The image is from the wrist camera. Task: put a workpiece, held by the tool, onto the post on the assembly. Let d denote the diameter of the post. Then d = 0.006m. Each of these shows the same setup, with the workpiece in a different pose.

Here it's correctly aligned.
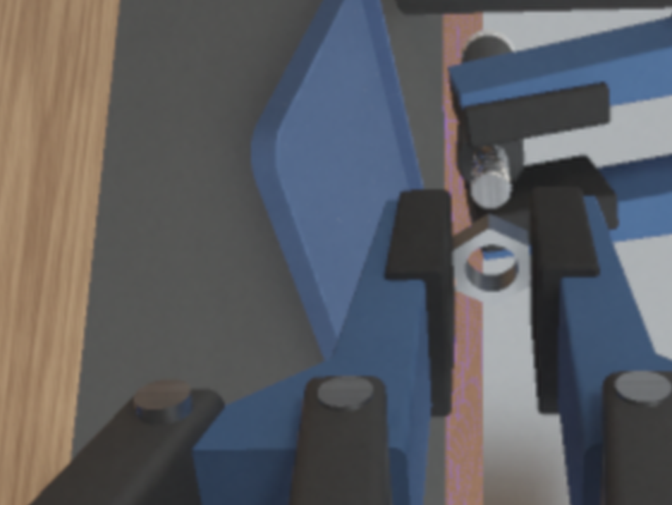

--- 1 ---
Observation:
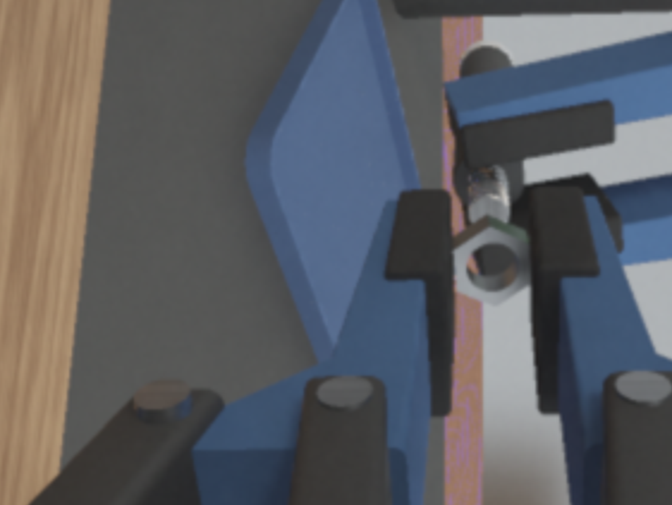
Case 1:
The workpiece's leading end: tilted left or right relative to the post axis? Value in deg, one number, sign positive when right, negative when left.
-5

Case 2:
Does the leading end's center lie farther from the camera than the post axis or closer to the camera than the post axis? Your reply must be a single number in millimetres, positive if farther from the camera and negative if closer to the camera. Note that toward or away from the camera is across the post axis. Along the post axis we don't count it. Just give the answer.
+0.2
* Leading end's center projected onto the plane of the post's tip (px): (488, 215)

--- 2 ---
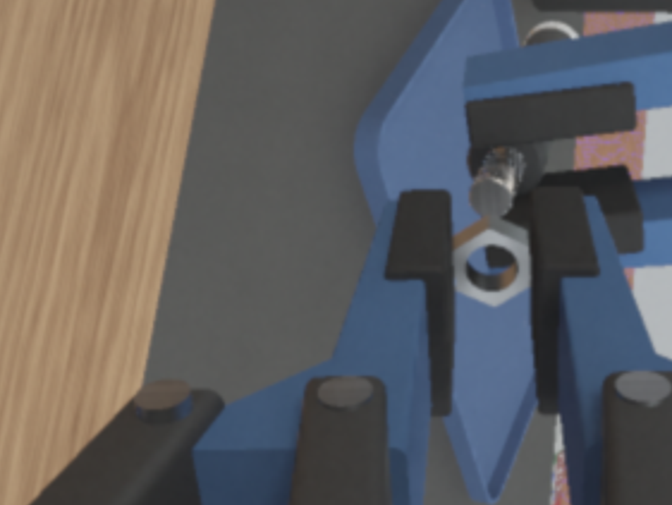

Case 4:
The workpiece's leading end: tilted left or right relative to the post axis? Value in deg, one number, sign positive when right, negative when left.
-9

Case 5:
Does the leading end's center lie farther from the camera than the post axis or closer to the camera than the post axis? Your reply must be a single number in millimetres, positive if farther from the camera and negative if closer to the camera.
+5.5
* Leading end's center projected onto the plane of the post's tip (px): (495, 241)

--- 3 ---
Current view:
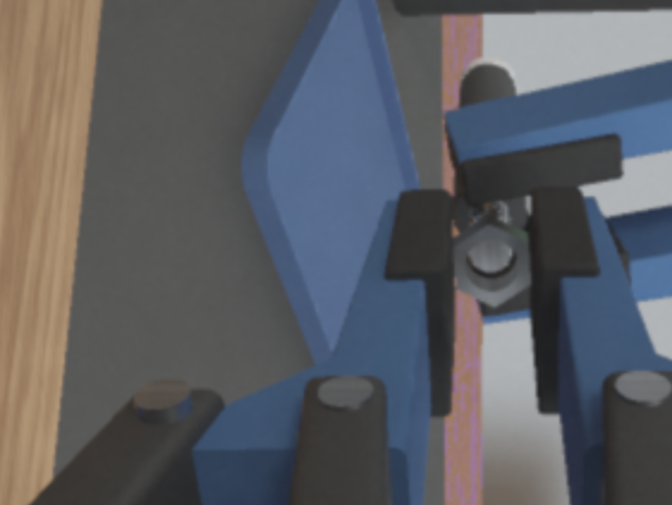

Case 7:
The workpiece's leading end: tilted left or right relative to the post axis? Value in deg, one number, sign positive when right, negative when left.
0

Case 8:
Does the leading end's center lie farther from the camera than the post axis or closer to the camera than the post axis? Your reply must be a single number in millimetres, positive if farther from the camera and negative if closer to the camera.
-1.8
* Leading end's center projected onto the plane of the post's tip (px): (491, 241)

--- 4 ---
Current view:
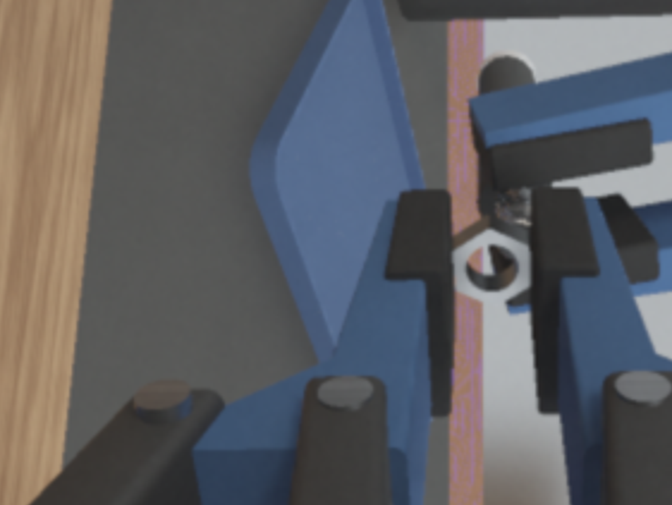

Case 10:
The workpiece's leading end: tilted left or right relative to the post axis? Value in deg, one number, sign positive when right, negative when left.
-1

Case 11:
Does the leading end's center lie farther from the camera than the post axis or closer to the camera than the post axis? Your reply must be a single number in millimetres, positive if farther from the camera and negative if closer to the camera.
+0.5
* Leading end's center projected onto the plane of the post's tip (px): (491, 245)

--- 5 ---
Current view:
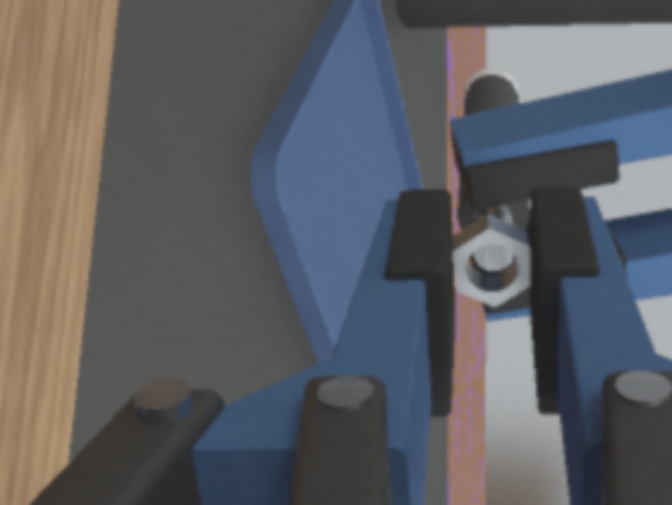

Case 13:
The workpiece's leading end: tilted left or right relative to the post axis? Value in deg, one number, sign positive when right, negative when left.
-2

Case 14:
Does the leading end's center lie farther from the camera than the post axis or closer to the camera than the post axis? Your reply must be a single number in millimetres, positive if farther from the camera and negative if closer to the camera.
-5.5
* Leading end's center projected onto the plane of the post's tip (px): (490, 218)

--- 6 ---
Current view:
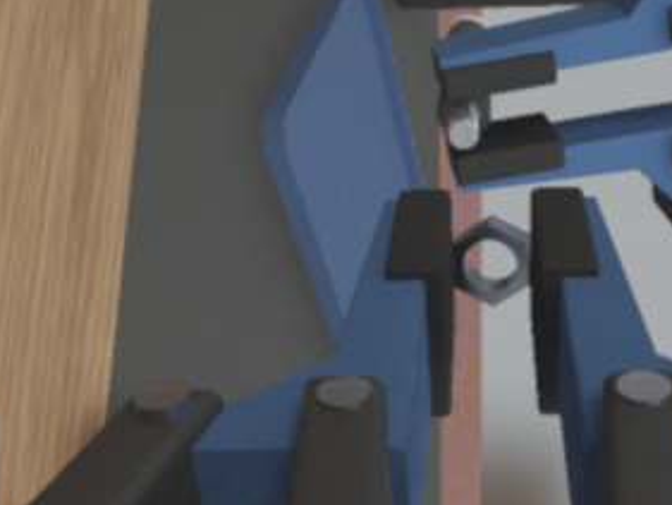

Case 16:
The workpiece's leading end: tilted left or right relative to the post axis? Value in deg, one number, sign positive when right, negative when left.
+7

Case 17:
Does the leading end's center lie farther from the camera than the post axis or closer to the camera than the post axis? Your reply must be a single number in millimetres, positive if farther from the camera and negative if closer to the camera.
-7.0
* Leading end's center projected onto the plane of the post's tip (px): (491, 100)

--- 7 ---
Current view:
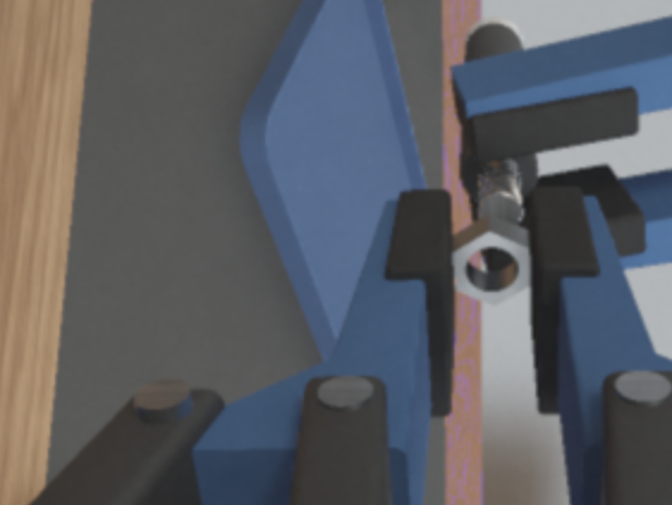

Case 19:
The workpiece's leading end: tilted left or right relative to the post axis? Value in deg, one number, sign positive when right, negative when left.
0

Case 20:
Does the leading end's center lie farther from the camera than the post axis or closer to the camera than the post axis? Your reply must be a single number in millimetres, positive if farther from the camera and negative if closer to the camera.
+5.0
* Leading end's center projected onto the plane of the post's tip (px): (491, 247)
